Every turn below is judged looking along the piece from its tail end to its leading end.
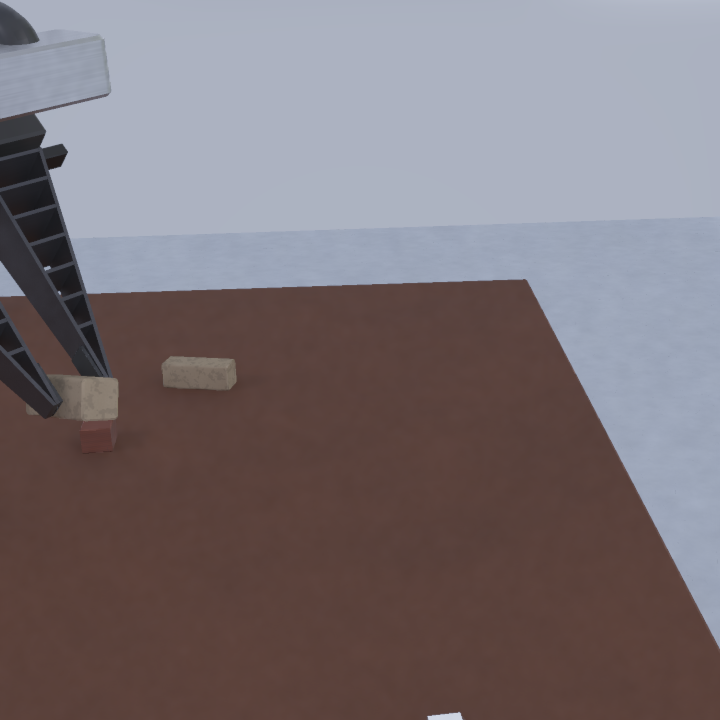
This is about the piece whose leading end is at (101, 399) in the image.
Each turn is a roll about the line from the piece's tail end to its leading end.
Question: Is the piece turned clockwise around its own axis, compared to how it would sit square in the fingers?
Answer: no
